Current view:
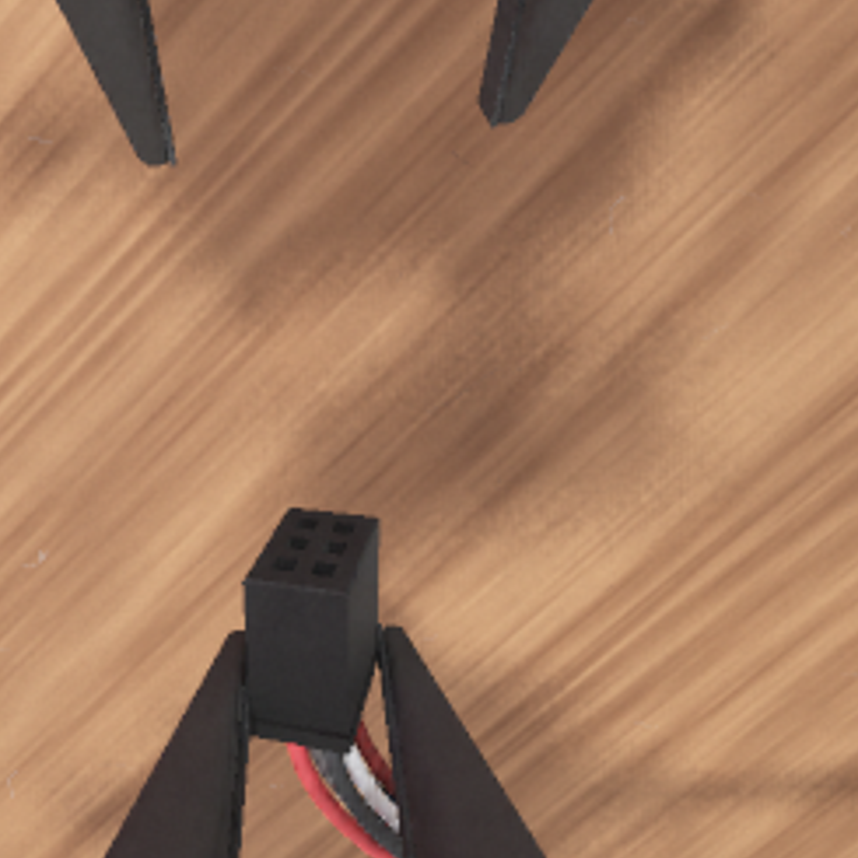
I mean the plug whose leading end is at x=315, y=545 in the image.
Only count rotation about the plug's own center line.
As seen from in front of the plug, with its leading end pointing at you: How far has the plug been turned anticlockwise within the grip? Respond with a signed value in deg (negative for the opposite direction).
-16.2
